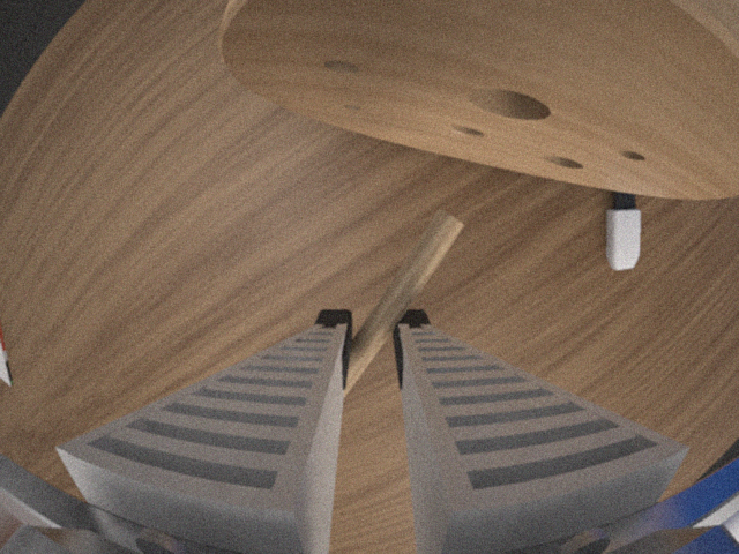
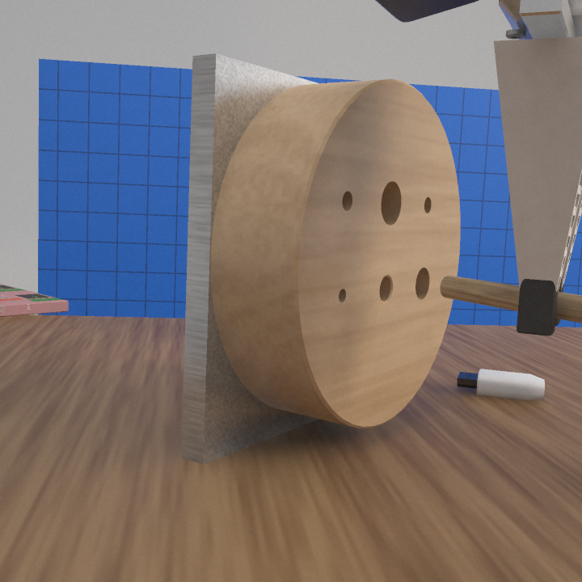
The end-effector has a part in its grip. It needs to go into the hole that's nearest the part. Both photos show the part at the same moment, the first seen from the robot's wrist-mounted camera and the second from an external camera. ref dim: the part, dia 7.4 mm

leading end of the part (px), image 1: (451, 217)
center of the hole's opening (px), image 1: (465, 131)
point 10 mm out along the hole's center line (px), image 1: (458, 169)
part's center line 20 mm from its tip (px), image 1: (407, 283)
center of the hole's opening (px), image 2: (386, 289)
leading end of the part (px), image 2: (448, 286)
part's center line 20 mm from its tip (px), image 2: (496, 294)
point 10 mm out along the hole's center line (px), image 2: (412, 292)
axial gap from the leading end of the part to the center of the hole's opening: 0.0224 m
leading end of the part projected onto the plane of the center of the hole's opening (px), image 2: (386, 280)
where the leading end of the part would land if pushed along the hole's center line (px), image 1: (469, 129)

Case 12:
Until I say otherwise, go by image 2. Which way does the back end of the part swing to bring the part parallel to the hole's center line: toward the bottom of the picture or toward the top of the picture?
up

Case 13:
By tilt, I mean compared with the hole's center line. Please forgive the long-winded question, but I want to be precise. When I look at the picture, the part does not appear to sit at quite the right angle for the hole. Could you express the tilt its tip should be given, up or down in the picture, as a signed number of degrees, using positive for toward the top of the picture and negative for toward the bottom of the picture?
-3°

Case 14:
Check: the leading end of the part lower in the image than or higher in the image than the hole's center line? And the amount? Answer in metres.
0.0031 m higher

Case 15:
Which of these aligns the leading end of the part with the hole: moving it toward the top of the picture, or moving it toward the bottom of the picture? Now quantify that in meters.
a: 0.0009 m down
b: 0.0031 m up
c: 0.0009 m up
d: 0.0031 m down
d

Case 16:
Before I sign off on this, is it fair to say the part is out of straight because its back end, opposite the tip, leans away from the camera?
No

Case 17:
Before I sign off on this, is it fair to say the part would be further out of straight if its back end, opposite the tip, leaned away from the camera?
No

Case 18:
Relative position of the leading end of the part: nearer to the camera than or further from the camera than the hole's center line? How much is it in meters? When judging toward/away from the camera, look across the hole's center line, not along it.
0.0004 m nearer

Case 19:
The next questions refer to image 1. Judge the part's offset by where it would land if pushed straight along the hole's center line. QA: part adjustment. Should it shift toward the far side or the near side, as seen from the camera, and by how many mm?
Far side, 3.0 mm

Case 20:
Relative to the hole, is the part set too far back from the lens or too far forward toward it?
Too far forward toward the lens, 3.0 mm.
